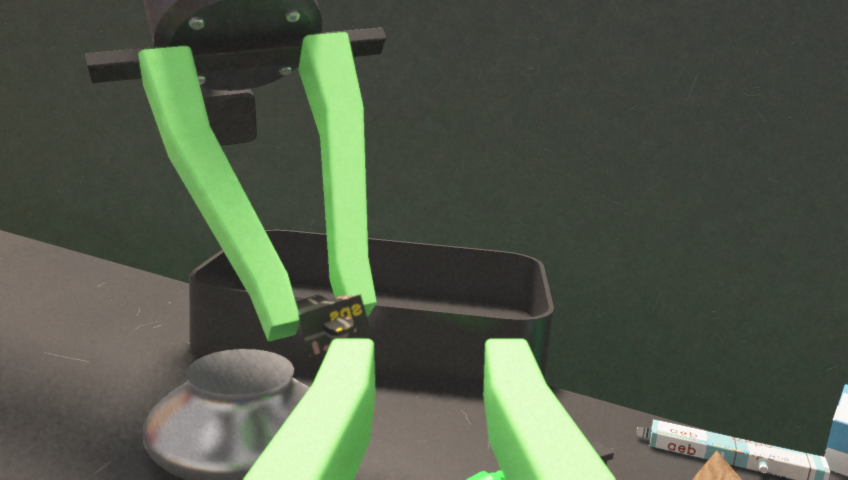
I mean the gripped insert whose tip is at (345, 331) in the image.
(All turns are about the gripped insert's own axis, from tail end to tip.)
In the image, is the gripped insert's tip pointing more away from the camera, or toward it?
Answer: toward
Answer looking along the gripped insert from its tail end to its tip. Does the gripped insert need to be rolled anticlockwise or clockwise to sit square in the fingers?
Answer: anticlockwise
